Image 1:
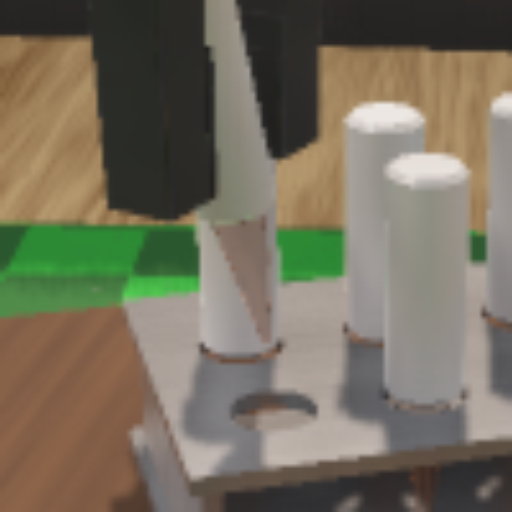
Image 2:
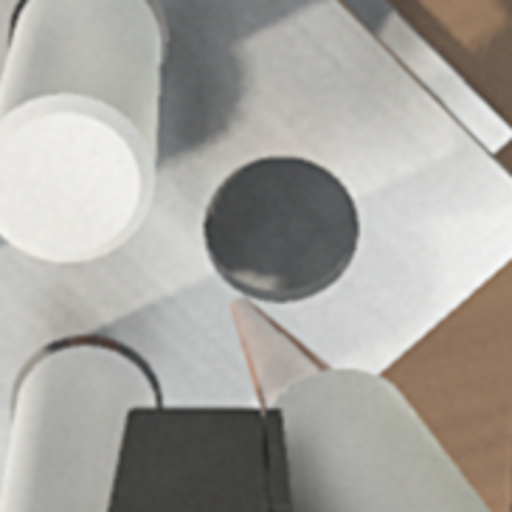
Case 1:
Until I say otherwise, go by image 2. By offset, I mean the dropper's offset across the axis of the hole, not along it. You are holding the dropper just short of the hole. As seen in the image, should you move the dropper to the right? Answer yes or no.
Yes
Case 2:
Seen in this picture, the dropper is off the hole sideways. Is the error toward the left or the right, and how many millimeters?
Toward the left, 4 mm
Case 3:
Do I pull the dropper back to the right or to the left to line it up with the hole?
right
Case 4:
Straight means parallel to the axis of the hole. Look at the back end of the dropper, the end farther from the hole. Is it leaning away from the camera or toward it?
Away
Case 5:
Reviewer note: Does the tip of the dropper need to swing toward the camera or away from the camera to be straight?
The tip needs to swing 3° away from the camera.
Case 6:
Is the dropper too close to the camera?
No.
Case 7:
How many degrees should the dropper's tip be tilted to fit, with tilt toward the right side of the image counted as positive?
14°
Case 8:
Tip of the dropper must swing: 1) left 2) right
2
